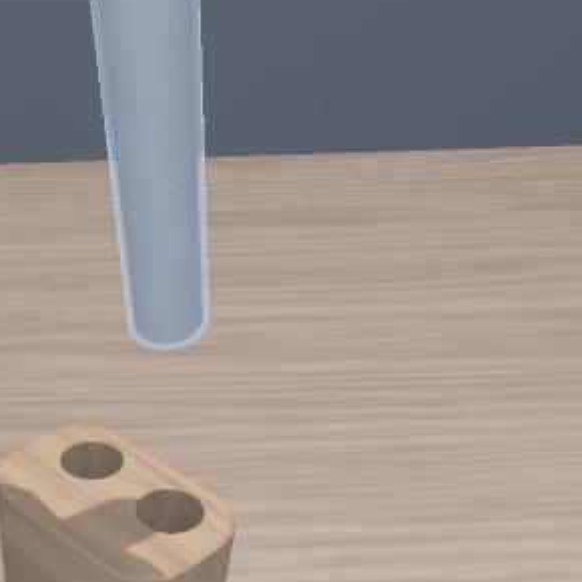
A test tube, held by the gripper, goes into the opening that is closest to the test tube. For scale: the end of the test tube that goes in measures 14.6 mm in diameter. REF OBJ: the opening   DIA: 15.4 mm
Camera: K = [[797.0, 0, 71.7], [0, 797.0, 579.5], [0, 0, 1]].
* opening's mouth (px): (169, 510)
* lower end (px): (169, 329)
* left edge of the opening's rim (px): (135, 508)
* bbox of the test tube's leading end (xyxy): [133, 308, 204, 351]
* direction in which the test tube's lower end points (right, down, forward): [0.16, 0.62, 0.77]
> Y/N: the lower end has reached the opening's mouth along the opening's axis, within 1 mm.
no
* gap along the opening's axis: 43.1 mm
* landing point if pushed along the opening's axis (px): (155, 509)
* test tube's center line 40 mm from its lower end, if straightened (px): (188, 79)
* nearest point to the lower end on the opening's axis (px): (186, 330)
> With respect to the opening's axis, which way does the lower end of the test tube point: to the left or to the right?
right
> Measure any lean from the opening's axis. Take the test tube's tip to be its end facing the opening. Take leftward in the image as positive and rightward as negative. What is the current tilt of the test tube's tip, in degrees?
-7°
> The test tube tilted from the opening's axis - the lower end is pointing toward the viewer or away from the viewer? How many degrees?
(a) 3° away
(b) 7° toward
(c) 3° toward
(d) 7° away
d
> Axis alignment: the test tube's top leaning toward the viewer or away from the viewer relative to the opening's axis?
toward
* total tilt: 10°
